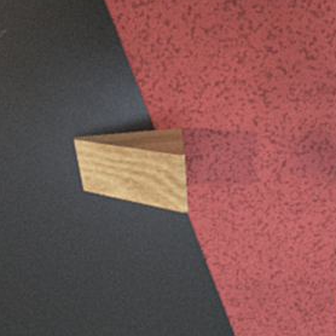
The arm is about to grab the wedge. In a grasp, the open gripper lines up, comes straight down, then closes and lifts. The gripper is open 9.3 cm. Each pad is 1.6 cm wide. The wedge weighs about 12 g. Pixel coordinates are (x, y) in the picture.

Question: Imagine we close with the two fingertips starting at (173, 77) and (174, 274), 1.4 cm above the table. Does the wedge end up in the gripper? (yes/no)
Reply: yes
